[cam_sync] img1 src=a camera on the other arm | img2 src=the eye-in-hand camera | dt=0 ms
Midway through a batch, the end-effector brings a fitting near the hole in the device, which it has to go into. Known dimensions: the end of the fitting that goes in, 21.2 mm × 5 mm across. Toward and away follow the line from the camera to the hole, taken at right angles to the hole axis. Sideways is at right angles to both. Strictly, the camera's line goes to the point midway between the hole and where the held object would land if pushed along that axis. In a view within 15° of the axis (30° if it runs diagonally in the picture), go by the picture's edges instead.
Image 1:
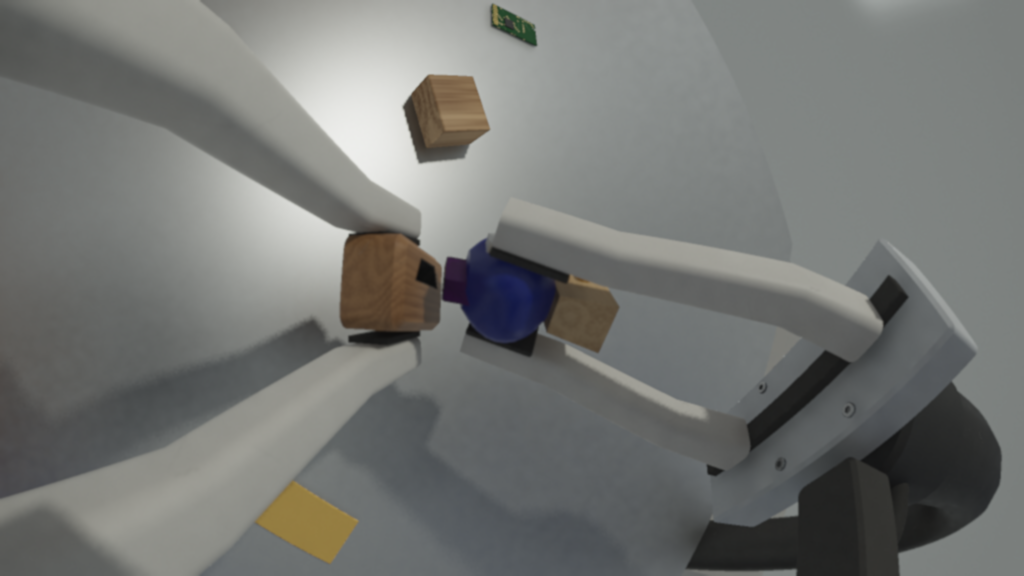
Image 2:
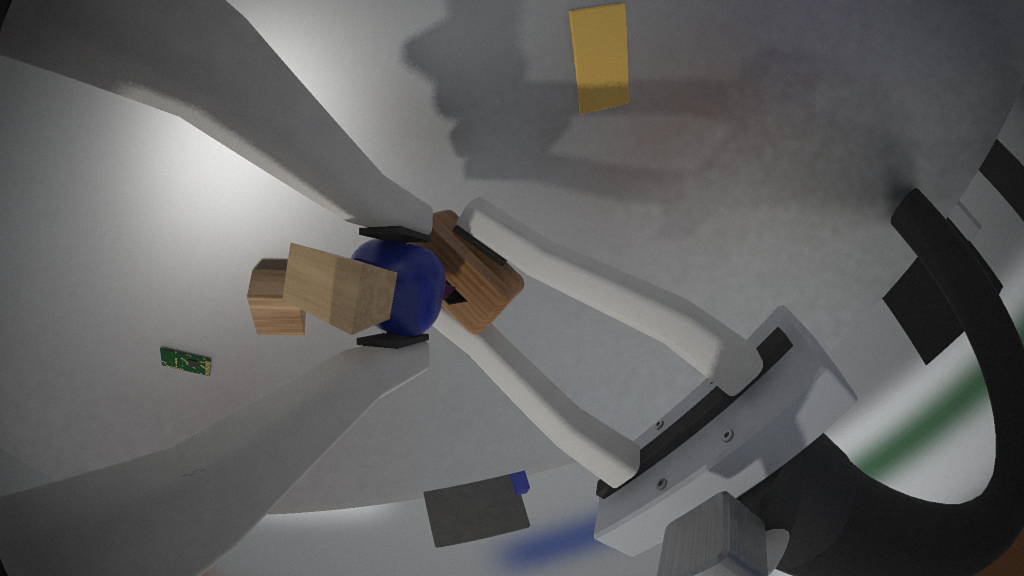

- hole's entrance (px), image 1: (427,273)
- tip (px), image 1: (444,274)
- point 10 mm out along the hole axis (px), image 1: (462,274)
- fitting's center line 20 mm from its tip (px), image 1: (512,286)
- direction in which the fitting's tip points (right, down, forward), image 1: [-0.96, -0.17, -0.22]
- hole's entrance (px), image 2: (438,283)
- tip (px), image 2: (431,287)
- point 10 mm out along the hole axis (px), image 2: (422,291)
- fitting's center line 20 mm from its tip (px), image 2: (388,286)
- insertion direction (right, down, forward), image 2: [0.35, -0.29, 0.89]
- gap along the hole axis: 0.0049 m
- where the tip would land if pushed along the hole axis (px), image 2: (438,283)
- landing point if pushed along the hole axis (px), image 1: (427,274)

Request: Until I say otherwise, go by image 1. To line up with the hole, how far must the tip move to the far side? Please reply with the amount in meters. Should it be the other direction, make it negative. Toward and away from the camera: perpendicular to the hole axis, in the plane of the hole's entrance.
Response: 0.0001

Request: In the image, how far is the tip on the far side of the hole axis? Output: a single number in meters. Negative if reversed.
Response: -0.0001

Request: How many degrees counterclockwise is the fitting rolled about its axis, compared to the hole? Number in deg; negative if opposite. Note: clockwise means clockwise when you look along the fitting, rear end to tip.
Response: 34

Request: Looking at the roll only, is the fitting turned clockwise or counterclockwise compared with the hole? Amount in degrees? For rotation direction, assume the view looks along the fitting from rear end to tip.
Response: 34 deg counterclockwise

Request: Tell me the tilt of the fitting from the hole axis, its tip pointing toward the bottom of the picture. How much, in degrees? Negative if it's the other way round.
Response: -10

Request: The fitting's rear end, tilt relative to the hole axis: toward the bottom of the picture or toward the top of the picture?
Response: down

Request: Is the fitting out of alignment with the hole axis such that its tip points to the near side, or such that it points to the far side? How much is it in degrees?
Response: 16 deg to the near side
